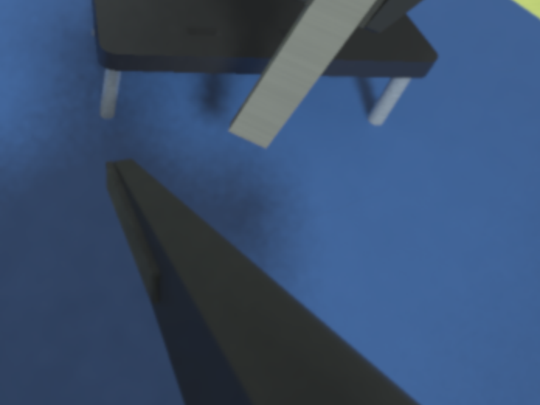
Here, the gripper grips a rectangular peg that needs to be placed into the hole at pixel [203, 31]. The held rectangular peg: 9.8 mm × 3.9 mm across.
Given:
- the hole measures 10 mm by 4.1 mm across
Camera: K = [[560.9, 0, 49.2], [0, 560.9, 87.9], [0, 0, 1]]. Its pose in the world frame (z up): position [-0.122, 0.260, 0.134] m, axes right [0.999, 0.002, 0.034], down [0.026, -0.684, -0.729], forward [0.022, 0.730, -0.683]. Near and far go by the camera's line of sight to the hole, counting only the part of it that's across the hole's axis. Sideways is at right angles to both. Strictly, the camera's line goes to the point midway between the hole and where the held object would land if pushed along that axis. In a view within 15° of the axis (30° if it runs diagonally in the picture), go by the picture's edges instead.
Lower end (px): (247, 135)
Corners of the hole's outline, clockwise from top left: (186, 26), (218, 27), (221, 35), (188, 34)
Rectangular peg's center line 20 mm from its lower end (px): (288, 77)
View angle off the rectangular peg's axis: 53°
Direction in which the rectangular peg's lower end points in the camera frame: [-0.22, 0.71, 0.67]
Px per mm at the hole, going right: 3.3
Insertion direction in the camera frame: [-0.03, 0.73, 0.68]
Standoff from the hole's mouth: 1 mm
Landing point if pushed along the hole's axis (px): (246, 138)
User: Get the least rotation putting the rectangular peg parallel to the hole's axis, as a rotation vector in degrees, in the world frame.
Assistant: [0, -11, 0]
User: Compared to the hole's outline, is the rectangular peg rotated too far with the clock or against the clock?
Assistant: with
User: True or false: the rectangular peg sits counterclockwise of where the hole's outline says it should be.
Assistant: False.
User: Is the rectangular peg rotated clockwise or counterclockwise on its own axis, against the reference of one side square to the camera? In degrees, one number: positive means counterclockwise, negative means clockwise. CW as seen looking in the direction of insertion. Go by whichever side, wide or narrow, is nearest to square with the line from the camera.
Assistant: 13
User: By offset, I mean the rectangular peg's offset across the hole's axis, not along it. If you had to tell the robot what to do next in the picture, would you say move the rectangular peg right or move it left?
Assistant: I'd say move it left.
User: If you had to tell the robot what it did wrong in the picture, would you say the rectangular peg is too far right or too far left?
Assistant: I'd say it's too far right.
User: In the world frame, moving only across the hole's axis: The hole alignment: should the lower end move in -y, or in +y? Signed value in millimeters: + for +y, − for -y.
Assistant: 44
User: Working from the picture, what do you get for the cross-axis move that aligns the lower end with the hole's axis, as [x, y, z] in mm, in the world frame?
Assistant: [-2.1, 44.0, 0.0]
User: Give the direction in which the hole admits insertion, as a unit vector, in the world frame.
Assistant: [0.00, 0.00, -1.00]
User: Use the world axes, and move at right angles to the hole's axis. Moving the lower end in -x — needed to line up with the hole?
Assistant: Yes
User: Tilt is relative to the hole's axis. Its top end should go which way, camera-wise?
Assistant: Toward the camera.
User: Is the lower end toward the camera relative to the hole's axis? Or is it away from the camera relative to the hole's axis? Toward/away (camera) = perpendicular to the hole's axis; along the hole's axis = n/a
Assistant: Toward
